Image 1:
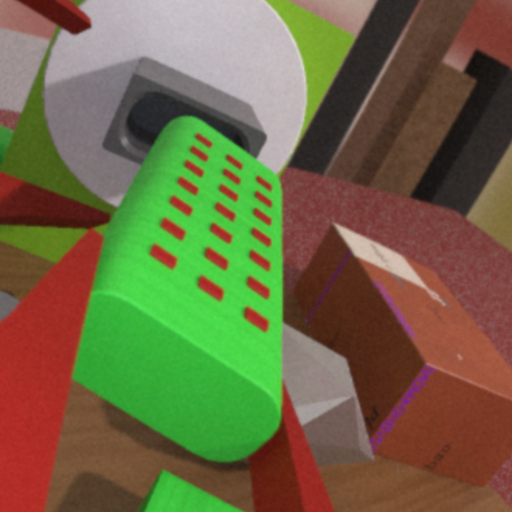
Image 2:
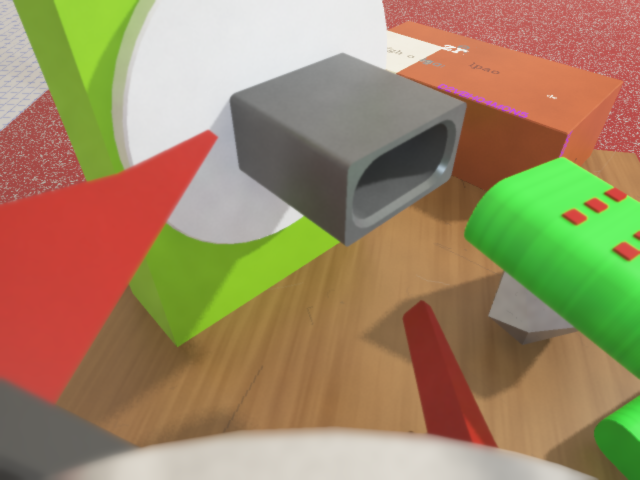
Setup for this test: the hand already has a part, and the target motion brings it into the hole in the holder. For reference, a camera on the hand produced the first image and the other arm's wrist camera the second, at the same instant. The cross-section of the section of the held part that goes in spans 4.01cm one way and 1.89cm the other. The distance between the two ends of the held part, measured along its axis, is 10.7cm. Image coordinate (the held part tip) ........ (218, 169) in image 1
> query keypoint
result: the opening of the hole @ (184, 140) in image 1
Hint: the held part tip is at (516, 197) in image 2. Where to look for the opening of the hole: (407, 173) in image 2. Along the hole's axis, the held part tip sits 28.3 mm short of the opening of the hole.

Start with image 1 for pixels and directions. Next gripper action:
Tilt the part's rear end 7.4 deg to the right and 2.3 deg toward the top of the picture, pivoting on its tip. Roll it 9.3 deg anticlockwise, as seen from its rear end. Shift the part 0.97 cm to the left and 0.18 cm toward the top of the picture. Then slide it straight in.
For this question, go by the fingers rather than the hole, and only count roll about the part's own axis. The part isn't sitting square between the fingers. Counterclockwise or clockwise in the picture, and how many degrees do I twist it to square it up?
Clockwise, 7.5°
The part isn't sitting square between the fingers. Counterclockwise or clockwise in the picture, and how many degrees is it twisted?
Counterclockwise, 7.5°
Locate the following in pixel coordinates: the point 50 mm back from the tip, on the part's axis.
(201, 237)
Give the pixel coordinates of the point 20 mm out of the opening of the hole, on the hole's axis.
(185, 155)
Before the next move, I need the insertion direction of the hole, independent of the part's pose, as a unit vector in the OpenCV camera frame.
[0.00, -0.49, 0.87]
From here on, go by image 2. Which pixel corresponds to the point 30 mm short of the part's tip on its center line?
(623, 271)
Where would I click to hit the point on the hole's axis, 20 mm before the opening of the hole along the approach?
(466, 205)
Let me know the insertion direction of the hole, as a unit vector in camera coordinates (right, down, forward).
[-0.67, -0.50, 0.54]
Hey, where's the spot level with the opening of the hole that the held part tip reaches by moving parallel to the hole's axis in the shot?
(429, 153)
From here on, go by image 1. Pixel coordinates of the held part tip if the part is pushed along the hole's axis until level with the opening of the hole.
(213, 145)
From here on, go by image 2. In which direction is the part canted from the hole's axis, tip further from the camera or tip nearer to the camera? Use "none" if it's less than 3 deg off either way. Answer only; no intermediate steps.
none
